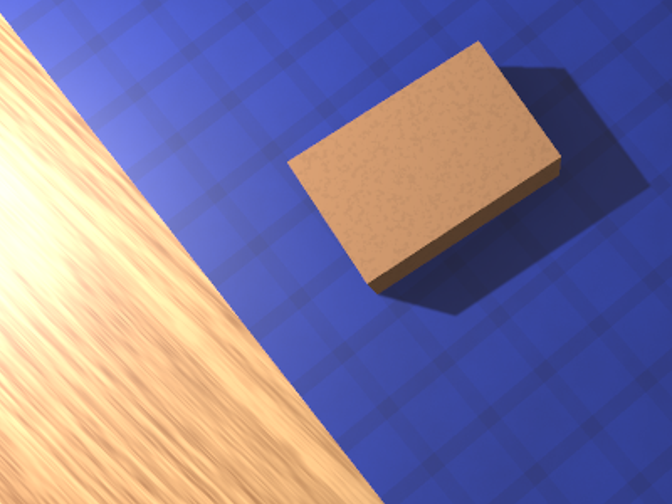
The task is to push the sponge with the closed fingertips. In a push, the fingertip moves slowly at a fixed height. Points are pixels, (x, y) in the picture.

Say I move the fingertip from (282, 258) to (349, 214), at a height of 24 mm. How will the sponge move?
It slides along with almost no turn.
